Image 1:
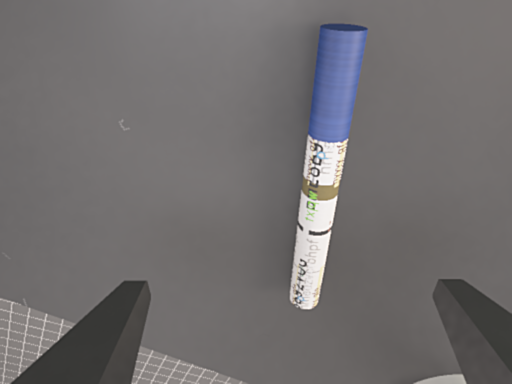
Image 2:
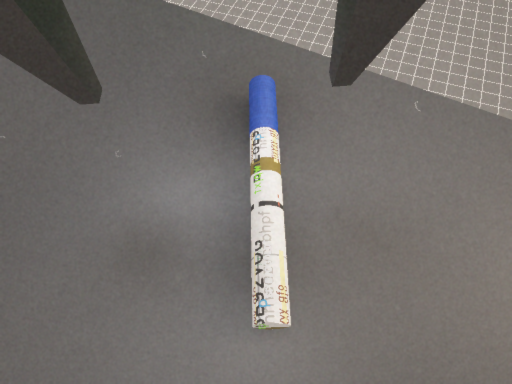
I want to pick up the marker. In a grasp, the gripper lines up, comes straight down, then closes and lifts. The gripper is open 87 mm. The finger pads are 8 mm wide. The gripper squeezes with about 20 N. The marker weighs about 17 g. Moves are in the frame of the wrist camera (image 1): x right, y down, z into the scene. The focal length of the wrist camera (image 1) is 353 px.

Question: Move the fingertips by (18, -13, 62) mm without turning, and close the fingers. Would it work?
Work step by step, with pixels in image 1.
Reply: Open fingertips: (226, 226) and (408, 225)
Their height above the table: 9 mm
Way in: clear.
The fingers overlap it by 7 mm from their tips.
Width at the pads: 15 mm
Once gripped, the pads press on it about 5° from head-on.
Weight: about 17 g
Center of mass: (319, 194), 18 mm horizontally from the middle of where it's gripped
The pads can hold that.
Answer: Yes.

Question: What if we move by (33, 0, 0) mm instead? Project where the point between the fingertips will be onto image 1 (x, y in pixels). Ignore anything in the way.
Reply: (401, 287)

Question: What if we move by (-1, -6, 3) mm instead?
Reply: (287, 265)
